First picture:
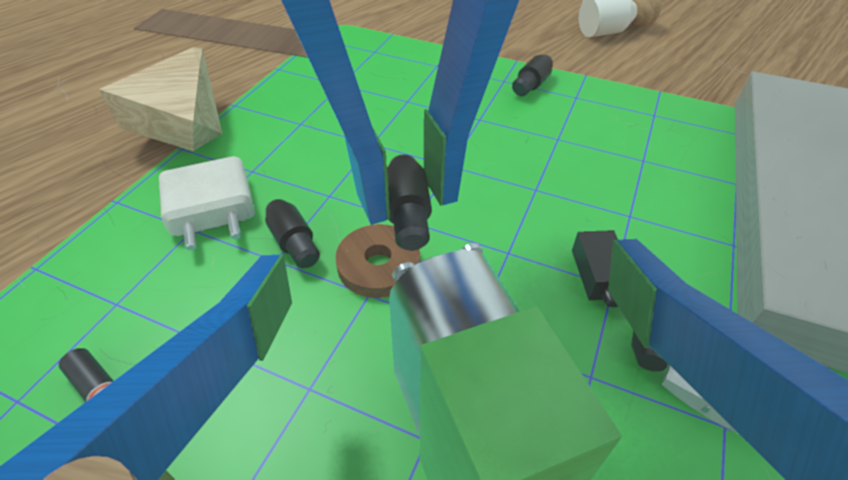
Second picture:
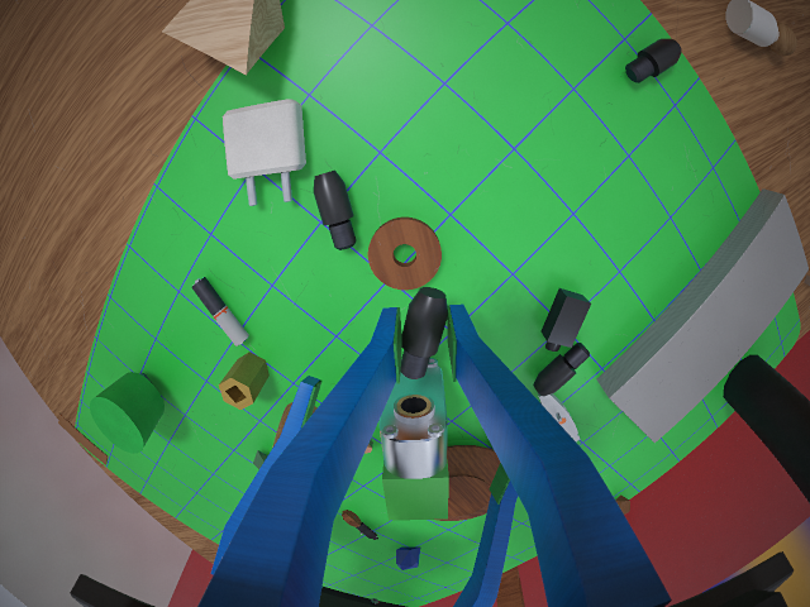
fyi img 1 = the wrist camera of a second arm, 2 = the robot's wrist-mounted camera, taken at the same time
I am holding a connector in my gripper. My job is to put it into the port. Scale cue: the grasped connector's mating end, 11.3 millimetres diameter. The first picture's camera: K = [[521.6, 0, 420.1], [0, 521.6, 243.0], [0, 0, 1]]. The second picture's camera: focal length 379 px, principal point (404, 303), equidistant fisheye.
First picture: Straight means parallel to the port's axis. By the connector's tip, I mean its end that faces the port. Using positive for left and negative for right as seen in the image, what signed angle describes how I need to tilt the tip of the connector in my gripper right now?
-15°
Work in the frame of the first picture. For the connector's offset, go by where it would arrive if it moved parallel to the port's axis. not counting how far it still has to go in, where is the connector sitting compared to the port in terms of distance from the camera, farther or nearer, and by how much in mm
nearer, 1 mm
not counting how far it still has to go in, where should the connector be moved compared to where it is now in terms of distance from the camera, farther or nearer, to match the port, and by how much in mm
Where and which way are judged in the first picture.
farther, 1 mm
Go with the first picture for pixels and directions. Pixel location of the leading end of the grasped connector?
(413, 242)
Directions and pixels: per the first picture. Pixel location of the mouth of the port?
(434, 287)
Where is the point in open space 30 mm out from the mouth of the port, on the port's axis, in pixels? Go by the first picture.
(400, 221)
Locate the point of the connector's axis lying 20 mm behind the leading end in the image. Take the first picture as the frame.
(407, 199)
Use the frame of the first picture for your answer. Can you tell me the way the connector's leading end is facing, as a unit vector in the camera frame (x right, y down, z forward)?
[0.11, 0.75, -0.65]
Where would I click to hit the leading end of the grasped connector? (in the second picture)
(411, 373)
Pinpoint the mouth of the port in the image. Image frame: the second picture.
(413, 405)
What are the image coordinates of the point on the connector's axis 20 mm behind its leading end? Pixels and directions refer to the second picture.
(422, 333)
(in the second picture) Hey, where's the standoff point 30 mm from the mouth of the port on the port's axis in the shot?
(410, 347)
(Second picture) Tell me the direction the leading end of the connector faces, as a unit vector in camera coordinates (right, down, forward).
[-0.20, 0.89, 0.41]
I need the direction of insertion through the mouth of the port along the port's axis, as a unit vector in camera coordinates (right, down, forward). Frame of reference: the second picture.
[0.06, 0.92, 0.39]
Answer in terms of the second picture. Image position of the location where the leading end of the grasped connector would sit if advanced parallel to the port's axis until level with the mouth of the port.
(413, 407)
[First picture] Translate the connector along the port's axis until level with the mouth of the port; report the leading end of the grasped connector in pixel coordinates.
(434, 284)
